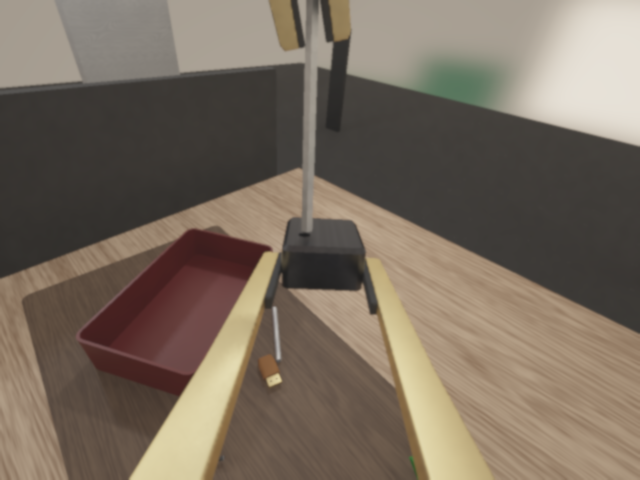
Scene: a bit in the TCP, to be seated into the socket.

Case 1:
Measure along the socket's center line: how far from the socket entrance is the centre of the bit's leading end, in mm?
1.9 mm

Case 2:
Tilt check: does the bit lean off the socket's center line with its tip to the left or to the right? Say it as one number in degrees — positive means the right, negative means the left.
1

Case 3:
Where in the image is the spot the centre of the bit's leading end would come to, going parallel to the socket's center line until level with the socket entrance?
(306, 236)

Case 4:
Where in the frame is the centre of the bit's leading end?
(306, 231)

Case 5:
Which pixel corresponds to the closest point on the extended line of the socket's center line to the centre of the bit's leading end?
(304, 229)

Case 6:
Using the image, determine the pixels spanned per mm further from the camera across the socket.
1.0

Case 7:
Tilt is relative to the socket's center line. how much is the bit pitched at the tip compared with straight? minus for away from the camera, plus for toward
+7°

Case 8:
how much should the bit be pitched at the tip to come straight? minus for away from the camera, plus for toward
-7°

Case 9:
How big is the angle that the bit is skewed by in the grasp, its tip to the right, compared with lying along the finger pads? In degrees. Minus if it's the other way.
-13

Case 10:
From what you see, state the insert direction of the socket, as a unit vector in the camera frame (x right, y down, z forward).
[-0.06, 0.92, 0.39]

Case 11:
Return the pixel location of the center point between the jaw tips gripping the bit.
(316, 44)

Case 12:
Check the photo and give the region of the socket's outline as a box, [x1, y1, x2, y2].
[298, 232, 310, 237]

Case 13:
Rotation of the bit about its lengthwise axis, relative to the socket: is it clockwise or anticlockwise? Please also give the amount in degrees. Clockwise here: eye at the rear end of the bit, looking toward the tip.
Can't tell exactly from this view: probably between 23 deg clockwise and 15 deg anticlockwise. I'd look again from closer, or from another side.

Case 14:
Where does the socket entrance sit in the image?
(304, 234)

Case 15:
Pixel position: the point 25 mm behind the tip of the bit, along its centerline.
(308, 158)

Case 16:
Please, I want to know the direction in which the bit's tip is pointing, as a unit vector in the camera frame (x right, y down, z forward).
[-0.04, 0.96, 0.27]
